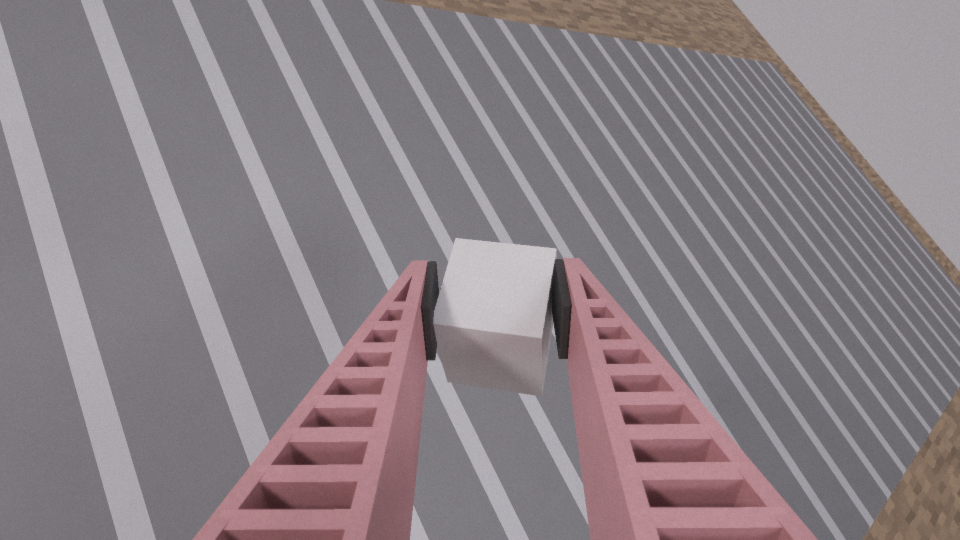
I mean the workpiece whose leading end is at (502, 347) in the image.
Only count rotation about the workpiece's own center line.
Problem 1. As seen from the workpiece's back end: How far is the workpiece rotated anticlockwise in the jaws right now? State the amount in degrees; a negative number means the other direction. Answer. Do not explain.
-11

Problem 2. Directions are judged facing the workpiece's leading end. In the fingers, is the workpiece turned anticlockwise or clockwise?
anticlockwise

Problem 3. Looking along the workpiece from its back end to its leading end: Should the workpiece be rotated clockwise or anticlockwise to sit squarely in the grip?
anticlockwise

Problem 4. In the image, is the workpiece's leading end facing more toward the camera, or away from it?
away
